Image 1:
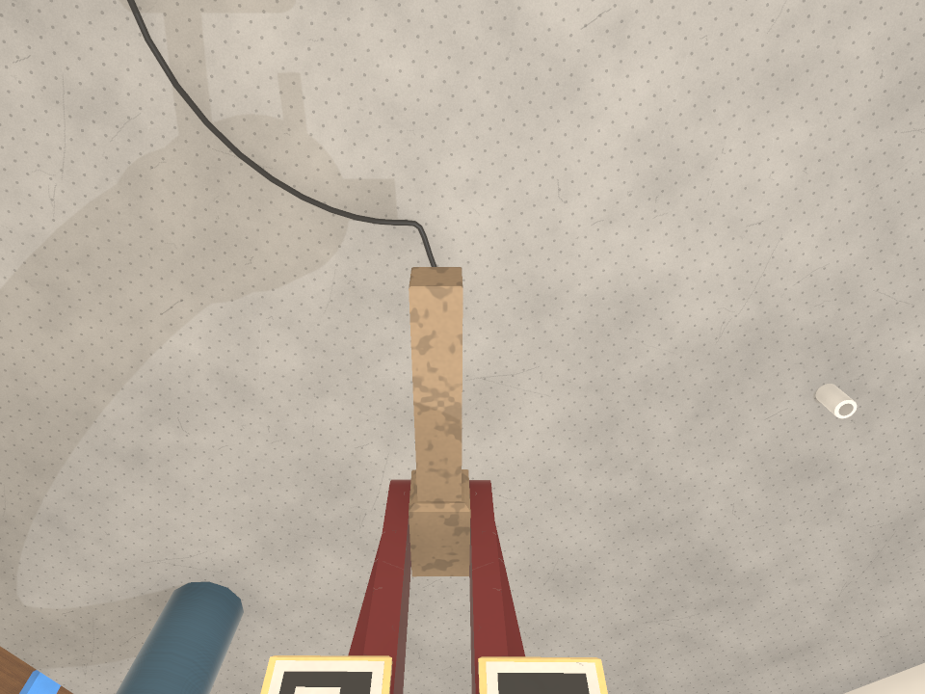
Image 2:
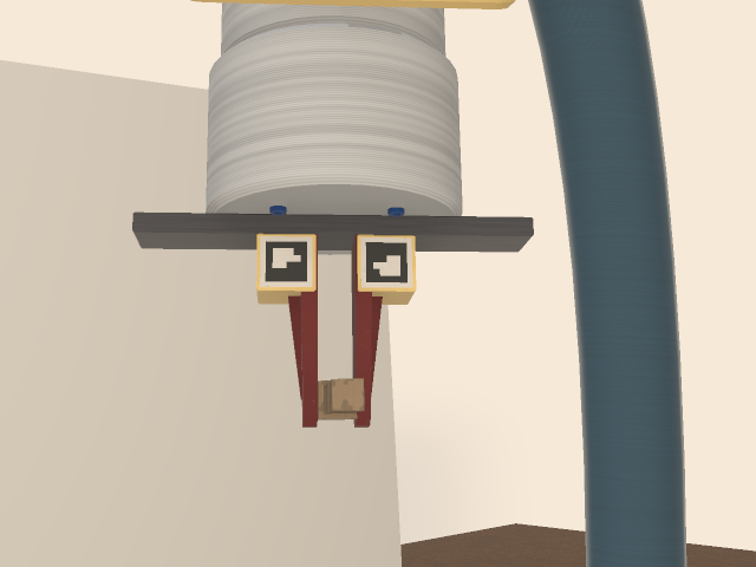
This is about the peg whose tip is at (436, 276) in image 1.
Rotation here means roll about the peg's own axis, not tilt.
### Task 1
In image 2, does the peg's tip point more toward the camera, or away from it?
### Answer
toward
